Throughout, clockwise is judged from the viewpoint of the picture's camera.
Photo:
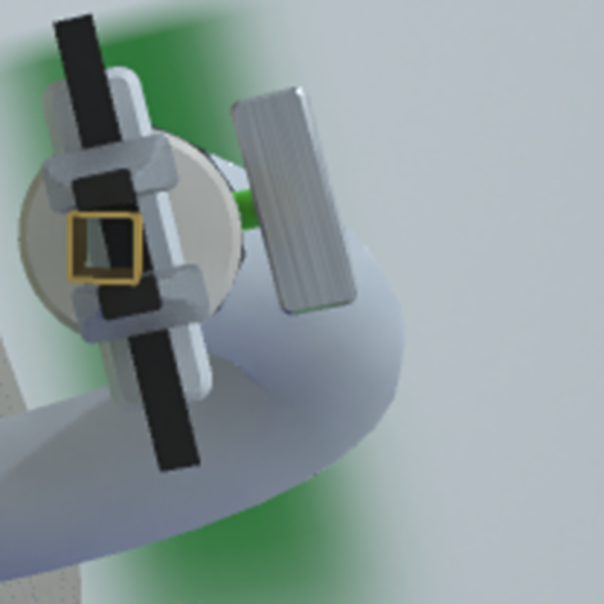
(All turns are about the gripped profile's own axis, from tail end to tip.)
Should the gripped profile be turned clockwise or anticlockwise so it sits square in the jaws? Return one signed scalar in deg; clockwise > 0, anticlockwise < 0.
-14

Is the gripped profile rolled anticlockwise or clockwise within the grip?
Clockwise
